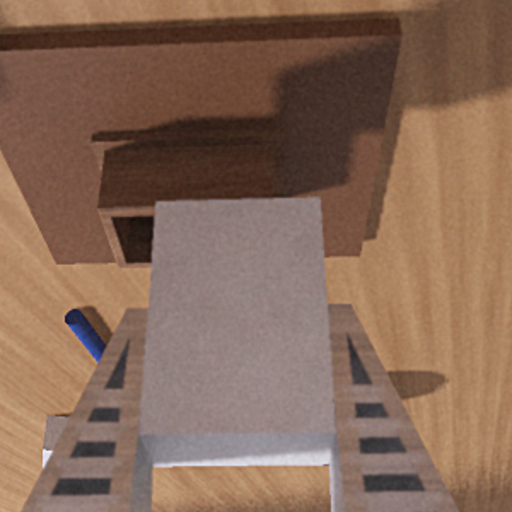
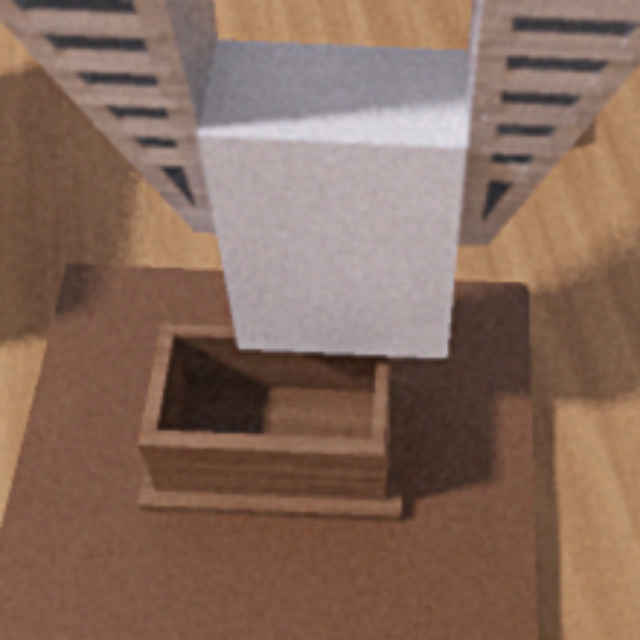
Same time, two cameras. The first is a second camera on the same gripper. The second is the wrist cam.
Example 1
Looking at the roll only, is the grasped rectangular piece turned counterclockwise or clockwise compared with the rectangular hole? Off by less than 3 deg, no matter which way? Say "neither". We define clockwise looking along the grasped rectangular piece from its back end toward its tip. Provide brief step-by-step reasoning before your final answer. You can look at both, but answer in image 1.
Across its tip, its midline runs from (161, 227) to (317, 223)
Matched to the rectangular hole, that would run from (161, 227) to (317, 223)
So it's rolled about 0°
Answer: neither
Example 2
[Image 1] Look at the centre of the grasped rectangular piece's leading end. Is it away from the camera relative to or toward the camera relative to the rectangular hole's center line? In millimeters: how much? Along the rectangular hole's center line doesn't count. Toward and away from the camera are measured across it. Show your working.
Image 1: tip at (239, 225), rectangular hole at (191, 239)
Image 2: tip at (346, 309), rectangular hole at (269, 385)
Let g be the gap along the axis, d the offset away from image 1's camera, and s the offset to the right in image 1
s ≈ 8.3 mm
In image 1 it looks -2.6 mm out along the axis: 0.8 g + 0.6 d - 0.02 s = -2.6
In image 2 it looks 8.1 mm out along the axis: 0.5 g - 0.82 d - 0.28 s = 8.1
Solving: g = 4.5 mm, d = -10.0 mm
Answer: toward, 10.0 mm
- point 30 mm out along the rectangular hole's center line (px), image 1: (185, 389)
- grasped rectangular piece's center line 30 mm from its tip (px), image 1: (239, 390)
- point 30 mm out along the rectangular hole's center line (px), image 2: (247, 243)
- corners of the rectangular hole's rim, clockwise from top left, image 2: (173, 335), (377, 343), (371, 439), (156, 430)
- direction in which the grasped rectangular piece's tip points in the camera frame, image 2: [-0.02, 0.57, 0.82]
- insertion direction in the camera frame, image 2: [-0.02, 0.57, 0.82]
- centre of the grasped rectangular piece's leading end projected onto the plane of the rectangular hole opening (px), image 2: (347, 328)
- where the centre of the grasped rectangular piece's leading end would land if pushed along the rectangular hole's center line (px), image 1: (239, 204)
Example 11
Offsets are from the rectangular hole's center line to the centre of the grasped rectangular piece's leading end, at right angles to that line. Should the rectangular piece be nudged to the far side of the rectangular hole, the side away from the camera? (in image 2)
No
